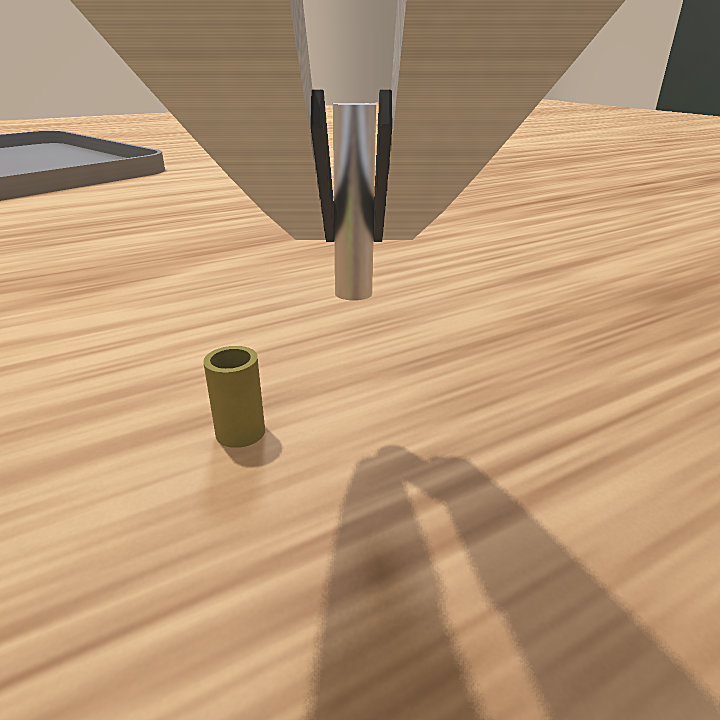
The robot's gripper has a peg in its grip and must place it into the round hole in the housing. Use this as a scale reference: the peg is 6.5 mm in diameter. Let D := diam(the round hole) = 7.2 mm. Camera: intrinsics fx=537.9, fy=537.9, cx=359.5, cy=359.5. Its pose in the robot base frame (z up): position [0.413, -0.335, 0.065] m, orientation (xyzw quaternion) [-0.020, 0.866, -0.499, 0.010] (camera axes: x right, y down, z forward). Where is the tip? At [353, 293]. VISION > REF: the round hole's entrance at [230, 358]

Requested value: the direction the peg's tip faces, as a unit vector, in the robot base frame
[0.00, 0.06, -1.00]

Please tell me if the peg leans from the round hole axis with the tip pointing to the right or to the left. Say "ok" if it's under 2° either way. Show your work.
Tip at [353, 293]
20 mm back along its center line: [354, 172]
If it were straight, that would be at [353, 174]
The difference has a component of 1.8 px to the right
At about 6.37 px/mm, that's 1.8 / 6.37 = 0.3 mm
Its rear end leans asin(0.3 / 20) = 1° that way, so its tip points to the left
=> ok

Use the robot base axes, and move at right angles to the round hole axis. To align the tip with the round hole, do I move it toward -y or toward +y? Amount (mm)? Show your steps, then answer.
Move to the right ≈ -22.4 mm, along [-0.98, -0.19, 0.00]
Move away from the viewer ≈ 1.1 mm, along [0.19, -0.98, 0.00]
y: -22.4 × -0.19 + 1.1 × -0.98 = 3.2 mm
=> +y, 3.2 mm

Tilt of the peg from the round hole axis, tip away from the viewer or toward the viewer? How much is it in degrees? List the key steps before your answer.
Tip at [353, 293]
20 mm back along its center line: [354, 172]
If it were straight, that would be at [353, 174]
The difference has a component of 1.7 px away from the viewer
At about 1.54 px/mm, that's 1.7 / 1.54 = 1.1 mm
Its rear end leans asin(1.1 / 20) = 3° that way, so its tip points toward the viewer
=> Toward, 3°

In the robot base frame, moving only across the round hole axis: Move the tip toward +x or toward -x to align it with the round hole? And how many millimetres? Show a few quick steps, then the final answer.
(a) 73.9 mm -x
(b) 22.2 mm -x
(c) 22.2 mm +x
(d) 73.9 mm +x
Move to the right ≈ -22.4 mm, along [-0.98, -0.19, 0.00]
Move away from the viewer ≈ 1.1 mm, along [0.19, -0.98, 0.00]
x: -22.4 × -0.98 + 1.1 × 0.19 = 22.2 mm
=> c

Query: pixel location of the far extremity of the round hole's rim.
[231, 348]

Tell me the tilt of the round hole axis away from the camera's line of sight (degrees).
61°

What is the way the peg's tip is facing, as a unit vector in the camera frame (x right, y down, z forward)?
[-0.01, 0.89, 0.45]

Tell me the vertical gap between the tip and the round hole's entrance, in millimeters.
11.8 mm

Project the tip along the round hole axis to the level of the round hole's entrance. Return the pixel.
[353, 353]

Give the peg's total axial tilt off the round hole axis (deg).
3°
